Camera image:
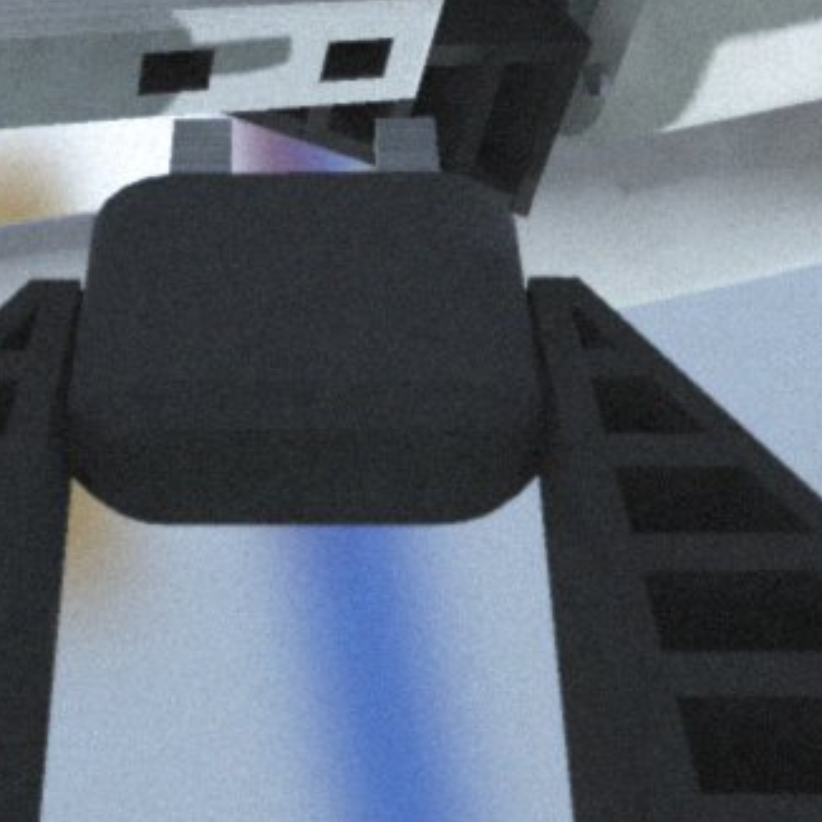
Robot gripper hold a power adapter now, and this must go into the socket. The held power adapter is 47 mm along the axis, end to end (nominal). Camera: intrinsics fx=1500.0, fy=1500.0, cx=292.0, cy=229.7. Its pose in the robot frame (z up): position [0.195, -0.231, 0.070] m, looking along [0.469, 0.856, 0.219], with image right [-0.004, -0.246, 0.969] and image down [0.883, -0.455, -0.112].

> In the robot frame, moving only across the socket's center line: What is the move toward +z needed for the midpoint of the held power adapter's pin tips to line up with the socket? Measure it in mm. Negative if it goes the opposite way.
-0.4
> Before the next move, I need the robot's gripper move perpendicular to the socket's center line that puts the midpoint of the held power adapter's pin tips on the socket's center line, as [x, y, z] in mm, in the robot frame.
[0.1, 0.0, -0.4]
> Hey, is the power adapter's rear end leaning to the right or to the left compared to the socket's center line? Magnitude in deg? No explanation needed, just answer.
left, 16.2 deg
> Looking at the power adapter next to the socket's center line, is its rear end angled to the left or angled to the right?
left
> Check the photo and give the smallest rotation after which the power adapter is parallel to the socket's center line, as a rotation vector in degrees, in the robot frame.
[-18, -6, 2]
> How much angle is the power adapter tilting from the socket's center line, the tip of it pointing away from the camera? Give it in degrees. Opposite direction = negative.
+9.5
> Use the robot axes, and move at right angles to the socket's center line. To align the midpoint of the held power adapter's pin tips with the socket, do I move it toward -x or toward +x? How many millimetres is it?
+x, 0.1 mm
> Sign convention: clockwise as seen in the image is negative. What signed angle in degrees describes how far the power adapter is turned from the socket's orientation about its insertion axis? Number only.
10.4
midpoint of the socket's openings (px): (268, 66)
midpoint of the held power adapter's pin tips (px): (303, 129)
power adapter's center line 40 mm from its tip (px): (304, 412)
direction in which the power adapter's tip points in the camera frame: [0.00, -0.69, 0.73]
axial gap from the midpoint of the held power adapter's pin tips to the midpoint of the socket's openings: 11.5 mm
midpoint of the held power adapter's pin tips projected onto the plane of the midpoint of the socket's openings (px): (271, 64)
